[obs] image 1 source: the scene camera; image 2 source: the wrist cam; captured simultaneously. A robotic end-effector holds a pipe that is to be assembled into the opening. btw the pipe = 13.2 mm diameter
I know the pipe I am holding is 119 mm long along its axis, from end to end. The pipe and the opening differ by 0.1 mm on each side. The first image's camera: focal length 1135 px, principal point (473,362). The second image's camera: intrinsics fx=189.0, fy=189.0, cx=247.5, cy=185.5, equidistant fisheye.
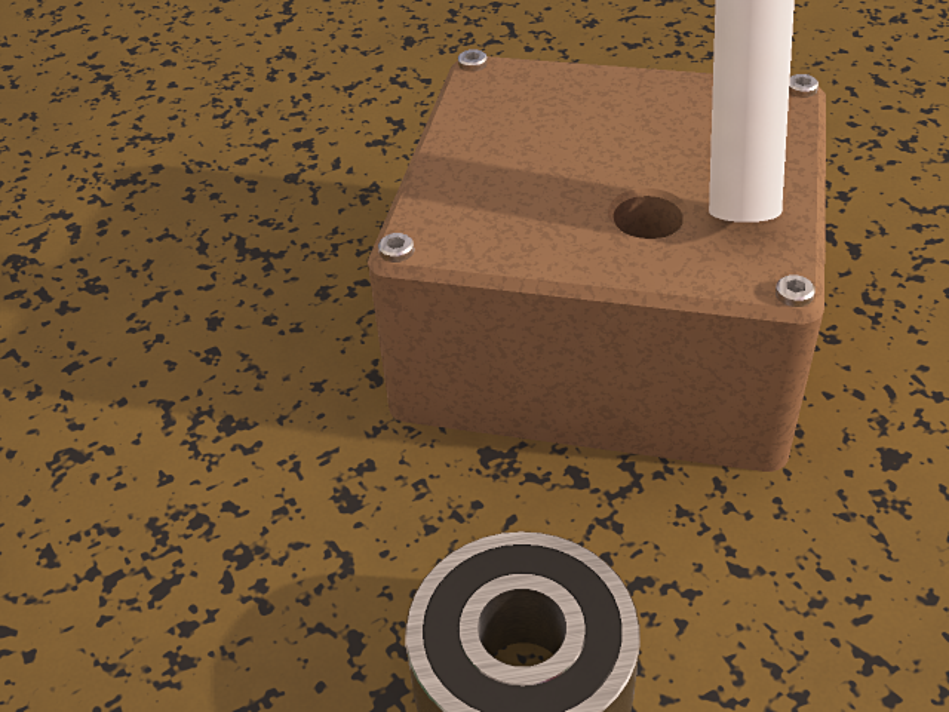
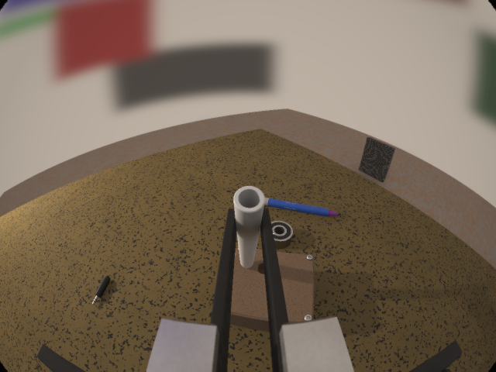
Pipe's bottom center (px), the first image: (745,211)
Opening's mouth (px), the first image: (648,212)
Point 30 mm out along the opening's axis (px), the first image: (659,76)
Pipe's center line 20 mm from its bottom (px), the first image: (750,103)
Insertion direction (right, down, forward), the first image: [0.05, 0.70, 0.71]
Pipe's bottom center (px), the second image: (246,261)
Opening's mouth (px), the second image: (264,267)
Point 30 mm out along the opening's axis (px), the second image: (266,250)
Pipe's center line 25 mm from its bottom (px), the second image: (247,255)
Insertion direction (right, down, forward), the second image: [0.00, 0.83, 0.55]
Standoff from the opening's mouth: 4 mm
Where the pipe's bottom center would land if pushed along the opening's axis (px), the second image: (246,263)
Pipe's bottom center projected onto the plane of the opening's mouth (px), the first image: (742,227)
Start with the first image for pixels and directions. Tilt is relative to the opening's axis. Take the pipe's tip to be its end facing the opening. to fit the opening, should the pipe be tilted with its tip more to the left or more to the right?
left
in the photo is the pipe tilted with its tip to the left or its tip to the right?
right
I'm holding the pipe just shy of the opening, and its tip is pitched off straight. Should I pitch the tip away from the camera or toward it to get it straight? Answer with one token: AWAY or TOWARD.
AWAY
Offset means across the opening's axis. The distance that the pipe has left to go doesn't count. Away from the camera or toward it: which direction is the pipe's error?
Toward the camera.
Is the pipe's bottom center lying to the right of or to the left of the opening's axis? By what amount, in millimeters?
18 mm right
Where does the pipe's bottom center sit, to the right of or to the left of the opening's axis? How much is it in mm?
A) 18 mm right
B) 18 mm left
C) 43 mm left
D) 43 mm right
A
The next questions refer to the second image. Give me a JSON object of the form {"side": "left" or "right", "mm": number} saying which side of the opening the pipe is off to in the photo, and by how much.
{"side": "left", "mm": 17}
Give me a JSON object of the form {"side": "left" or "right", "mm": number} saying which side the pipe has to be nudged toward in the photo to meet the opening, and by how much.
{"side": "right", "mm": 17}
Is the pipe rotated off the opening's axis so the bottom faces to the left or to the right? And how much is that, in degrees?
2.3° left
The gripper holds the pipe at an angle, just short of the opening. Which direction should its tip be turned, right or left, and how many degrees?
Right, 2.3 degrees
